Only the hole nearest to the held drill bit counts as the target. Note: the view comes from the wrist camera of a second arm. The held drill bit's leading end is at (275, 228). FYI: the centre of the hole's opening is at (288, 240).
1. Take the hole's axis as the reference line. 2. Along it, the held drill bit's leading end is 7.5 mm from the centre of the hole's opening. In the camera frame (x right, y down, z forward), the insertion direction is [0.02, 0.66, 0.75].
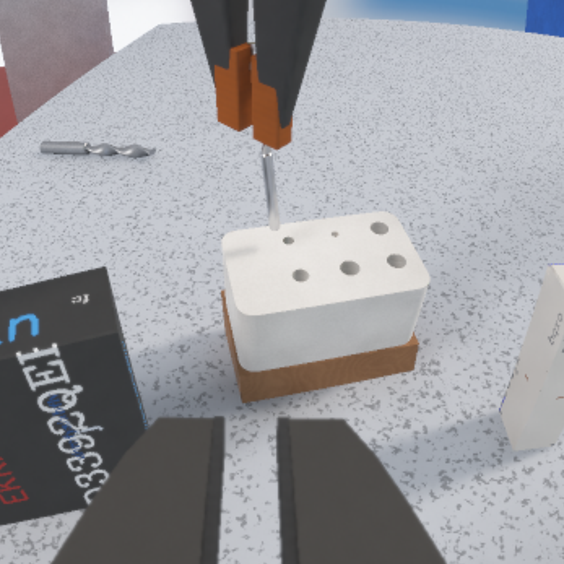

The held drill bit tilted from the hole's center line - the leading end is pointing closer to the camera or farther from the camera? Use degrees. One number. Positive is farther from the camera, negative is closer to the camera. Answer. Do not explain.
-6.1

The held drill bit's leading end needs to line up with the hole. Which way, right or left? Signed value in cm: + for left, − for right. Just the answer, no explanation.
-0.48

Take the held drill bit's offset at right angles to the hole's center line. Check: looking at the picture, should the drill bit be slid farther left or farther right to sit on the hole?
Farther right

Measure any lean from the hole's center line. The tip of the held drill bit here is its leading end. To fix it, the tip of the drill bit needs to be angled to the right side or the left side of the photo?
It needs to be angled to the left side.

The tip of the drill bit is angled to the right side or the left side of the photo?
It is angled to the right side.

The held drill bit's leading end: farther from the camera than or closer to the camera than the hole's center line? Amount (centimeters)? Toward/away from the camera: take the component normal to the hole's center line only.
0.20 cm closer

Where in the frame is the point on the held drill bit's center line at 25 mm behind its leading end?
(267, 164)

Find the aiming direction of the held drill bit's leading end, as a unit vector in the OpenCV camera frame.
[0.12, 0.74, 0.67]

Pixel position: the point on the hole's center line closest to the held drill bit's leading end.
(289, 224)
